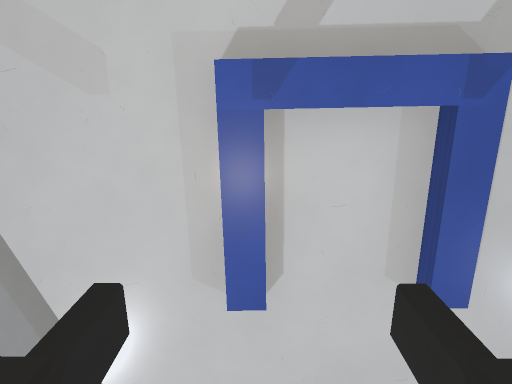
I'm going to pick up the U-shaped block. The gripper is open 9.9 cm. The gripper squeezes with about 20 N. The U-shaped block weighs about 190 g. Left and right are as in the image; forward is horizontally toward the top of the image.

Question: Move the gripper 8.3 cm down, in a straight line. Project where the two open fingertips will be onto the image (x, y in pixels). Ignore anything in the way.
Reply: (182, 225) and (336, 225)

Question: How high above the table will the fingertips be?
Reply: 1.5 cm

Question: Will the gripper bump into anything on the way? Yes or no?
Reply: No

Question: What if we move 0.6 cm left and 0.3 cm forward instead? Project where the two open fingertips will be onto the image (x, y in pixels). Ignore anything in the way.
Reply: (110, 300) and (374, 301)
